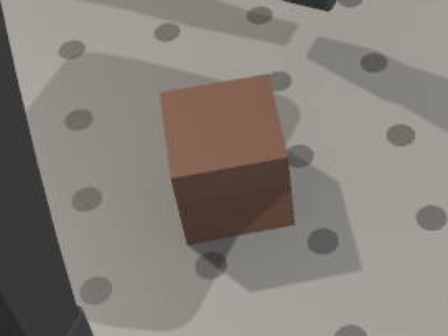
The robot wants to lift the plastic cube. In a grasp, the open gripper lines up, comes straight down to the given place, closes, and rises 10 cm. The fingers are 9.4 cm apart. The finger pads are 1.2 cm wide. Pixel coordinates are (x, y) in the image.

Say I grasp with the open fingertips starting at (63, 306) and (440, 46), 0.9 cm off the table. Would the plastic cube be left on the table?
No.
